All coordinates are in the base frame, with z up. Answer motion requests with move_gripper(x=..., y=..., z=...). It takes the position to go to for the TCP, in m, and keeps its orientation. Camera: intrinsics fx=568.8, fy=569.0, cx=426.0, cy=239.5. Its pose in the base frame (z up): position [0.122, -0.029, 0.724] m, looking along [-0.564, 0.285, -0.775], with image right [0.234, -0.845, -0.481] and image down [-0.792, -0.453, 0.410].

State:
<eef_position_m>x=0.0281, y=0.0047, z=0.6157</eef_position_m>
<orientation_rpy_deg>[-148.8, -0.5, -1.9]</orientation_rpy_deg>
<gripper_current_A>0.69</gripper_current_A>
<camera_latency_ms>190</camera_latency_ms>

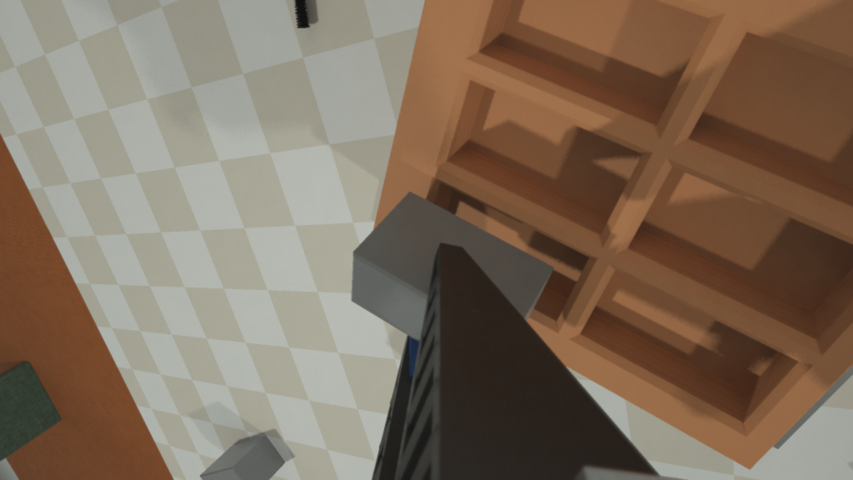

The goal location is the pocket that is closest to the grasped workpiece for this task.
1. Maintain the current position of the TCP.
move_gripper(x=0.0281, y=0.0047, z=0.6157)

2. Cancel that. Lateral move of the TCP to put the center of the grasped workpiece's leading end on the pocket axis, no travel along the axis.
move_gripper(x=0.0267, y=-0.0005, z=0.6157)
